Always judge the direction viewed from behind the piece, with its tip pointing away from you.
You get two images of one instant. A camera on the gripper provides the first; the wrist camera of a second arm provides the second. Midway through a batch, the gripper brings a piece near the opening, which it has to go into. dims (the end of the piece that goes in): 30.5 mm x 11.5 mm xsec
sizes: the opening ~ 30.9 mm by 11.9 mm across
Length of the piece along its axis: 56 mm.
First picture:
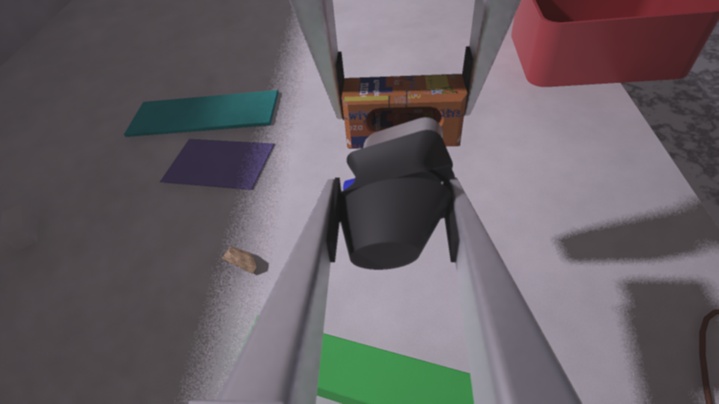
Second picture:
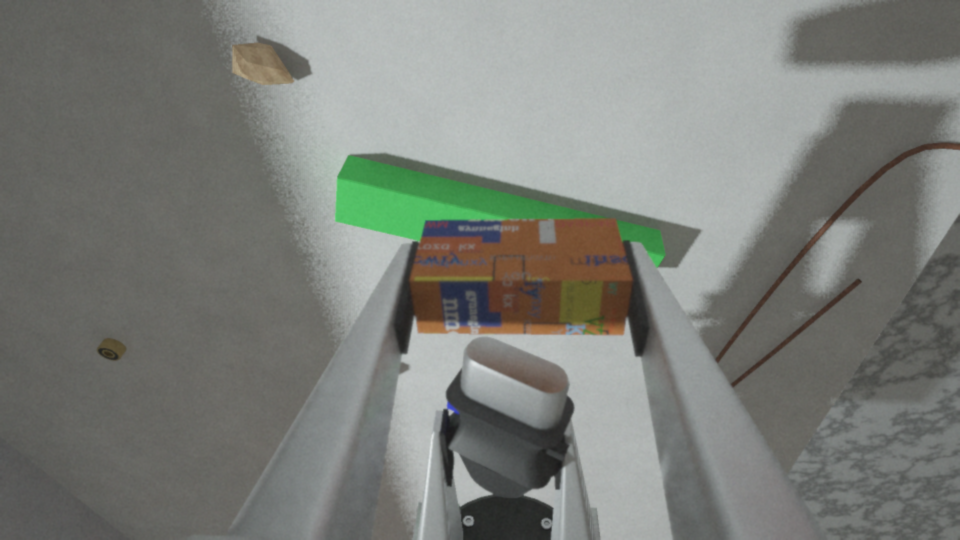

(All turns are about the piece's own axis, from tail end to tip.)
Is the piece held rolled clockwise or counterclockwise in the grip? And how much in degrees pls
Counterclockwise, 23°
